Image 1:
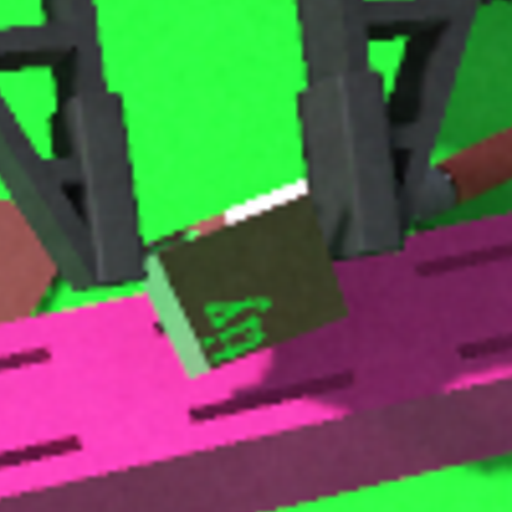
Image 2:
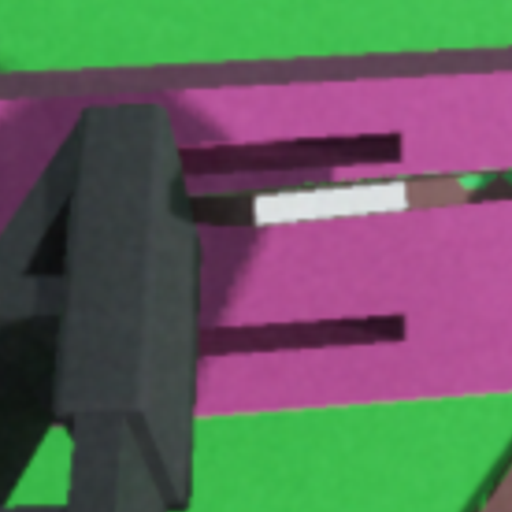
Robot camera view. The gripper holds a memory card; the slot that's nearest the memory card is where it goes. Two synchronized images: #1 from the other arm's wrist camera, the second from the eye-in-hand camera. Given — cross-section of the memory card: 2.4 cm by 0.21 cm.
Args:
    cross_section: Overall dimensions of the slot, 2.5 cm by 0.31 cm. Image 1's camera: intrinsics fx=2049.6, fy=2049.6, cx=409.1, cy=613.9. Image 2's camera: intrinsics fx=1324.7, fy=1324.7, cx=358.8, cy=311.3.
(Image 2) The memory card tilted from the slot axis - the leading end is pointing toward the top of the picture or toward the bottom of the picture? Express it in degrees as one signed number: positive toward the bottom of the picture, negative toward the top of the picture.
14

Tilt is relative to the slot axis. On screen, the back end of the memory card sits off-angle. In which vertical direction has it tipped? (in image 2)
Up

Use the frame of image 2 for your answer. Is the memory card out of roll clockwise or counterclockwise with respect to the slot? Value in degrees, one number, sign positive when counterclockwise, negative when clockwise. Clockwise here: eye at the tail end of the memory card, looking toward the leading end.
0

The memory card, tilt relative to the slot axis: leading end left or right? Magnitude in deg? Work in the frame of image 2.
Left, 14°

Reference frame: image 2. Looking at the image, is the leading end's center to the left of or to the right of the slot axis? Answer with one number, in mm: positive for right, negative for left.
0

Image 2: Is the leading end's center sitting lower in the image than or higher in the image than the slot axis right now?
Lower

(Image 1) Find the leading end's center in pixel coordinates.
[267, 342]

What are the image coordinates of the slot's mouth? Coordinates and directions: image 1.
[274, 396]

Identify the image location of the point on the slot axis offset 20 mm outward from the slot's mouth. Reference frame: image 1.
[269, 291]

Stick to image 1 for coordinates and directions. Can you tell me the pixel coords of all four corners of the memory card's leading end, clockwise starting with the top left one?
[185, 367], [344, 304], [349, 316], [190, 379]

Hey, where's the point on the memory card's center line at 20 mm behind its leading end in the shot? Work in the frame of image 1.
[237, 269]

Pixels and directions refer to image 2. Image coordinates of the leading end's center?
[282, 198]

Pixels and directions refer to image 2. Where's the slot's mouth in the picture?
[274, 155]

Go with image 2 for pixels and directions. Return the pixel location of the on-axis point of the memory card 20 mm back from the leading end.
[360, 195]

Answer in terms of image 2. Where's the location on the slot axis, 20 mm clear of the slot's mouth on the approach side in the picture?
[289, 209]

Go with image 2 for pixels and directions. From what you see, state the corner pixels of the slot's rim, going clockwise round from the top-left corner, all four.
[142, 147], [401, 131], [402, 163], [144, 178]

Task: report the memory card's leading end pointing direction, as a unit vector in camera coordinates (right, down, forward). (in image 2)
[-0.35, -0.07, 0.93]

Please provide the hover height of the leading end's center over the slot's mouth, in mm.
9 mm

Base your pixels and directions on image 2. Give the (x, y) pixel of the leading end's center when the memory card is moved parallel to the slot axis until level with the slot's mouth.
[276, 174]

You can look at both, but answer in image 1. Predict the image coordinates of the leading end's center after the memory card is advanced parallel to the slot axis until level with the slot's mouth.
[269, 387]

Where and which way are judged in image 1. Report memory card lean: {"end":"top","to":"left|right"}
{"end":"top","to":"left"}

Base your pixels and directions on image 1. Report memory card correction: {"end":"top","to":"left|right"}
{"end":"top","to":"right"}
